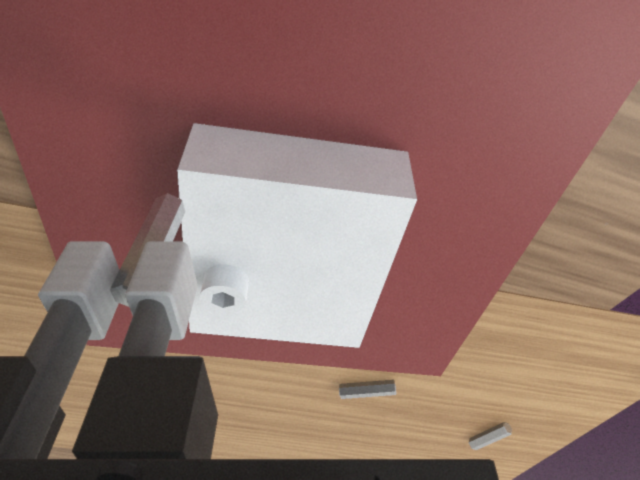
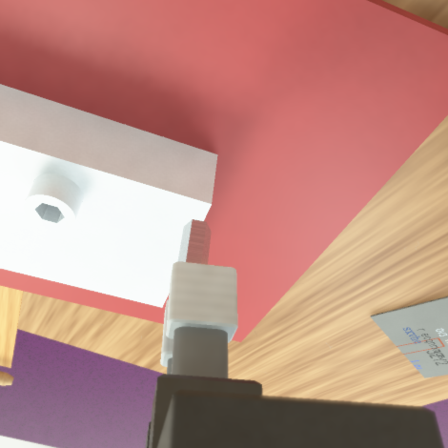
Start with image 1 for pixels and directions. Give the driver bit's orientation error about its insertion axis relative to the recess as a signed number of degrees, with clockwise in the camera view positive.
-9°
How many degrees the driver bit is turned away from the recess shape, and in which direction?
9° counterclockwise
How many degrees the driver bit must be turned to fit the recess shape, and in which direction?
9° clockwise
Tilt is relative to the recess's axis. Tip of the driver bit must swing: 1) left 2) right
1
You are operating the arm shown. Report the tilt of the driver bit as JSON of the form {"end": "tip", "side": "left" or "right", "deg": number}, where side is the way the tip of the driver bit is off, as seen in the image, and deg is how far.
{"end": "tip", "side": "right", "deg": 5}
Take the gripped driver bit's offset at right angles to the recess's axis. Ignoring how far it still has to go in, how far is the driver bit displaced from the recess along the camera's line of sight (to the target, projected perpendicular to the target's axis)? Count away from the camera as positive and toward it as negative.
-37.9 mm
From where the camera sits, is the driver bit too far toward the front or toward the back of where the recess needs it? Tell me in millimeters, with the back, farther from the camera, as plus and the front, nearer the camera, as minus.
-37.9 mm
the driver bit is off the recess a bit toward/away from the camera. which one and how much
toward, 37.9 mm
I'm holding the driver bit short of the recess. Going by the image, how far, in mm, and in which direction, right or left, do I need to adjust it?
20.2 mm, right
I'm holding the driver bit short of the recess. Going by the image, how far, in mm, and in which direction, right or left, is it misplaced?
20.2 mm, left
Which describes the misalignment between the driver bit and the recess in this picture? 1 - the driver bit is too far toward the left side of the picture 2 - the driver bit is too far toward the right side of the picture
1
